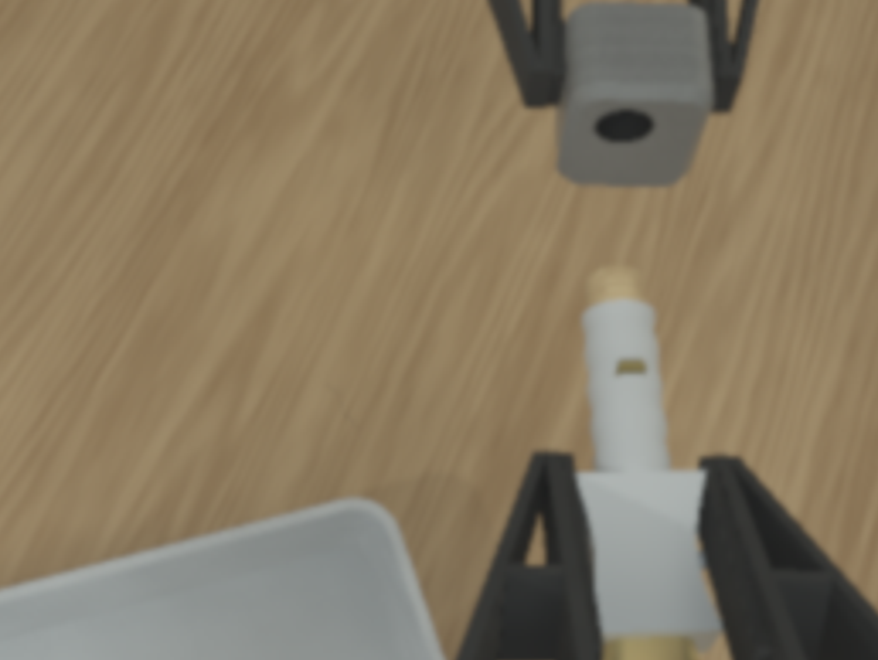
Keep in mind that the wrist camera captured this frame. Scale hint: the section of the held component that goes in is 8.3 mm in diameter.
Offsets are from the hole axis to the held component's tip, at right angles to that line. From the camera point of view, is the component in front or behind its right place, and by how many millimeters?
Behind, 4.3 mm

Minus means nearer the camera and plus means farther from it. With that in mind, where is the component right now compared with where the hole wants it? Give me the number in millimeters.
+4.3 mm

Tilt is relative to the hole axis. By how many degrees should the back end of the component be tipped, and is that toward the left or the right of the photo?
2°, toward the left.

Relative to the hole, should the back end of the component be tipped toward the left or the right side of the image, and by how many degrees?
Toward the left side, 2 degrees

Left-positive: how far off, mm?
2.6 mm
